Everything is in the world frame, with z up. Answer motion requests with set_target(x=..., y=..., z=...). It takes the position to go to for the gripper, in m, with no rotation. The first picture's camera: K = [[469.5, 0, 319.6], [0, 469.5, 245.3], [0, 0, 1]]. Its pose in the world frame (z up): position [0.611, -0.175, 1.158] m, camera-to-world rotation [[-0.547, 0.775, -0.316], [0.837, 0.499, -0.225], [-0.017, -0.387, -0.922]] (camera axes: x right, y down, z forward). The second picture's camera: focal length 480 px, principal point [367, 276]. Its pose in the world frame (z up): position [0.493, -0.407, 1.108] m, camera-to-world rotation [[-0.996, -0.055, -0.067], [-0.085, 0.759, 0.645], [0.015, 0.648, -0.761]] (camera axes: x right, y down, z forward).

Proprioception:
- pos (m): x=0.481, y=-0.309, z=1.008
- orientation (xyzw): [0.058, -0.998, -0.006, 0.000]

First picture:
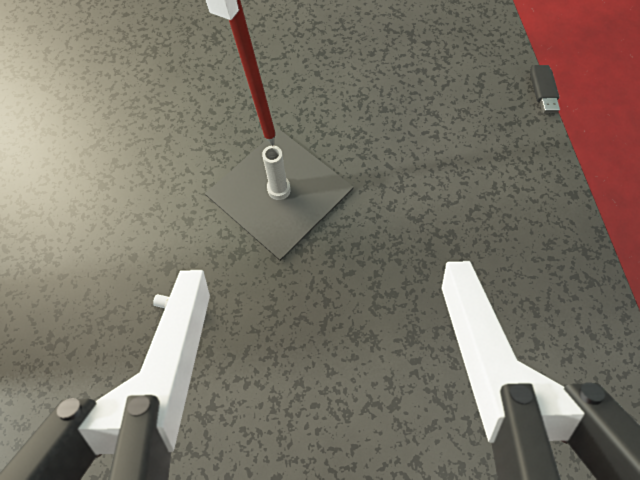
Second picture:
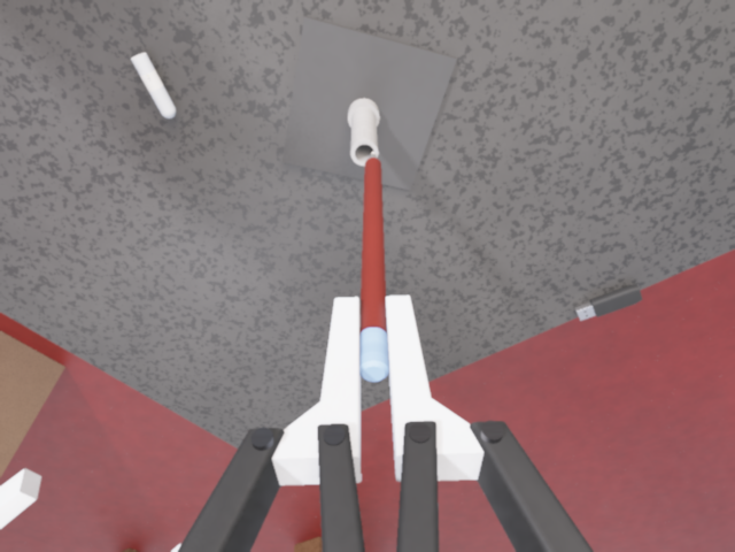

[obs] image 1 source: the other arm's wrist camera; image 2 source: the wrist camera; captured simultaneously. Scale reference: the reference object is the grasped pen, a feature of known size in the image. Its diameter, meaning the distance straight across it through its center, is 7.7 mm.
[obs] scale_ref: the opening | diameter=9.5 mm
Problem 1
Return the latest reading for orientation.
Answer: [0.058, -0.998, -0.006, 0.000]
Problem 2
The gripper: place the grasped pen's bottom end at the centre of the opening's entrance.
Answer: set_target(x=0.485, y=-0.308, z=1.007)
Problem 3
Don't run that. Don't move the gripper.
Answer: set_target(x=0.481, y=-0.309, z=1.008)
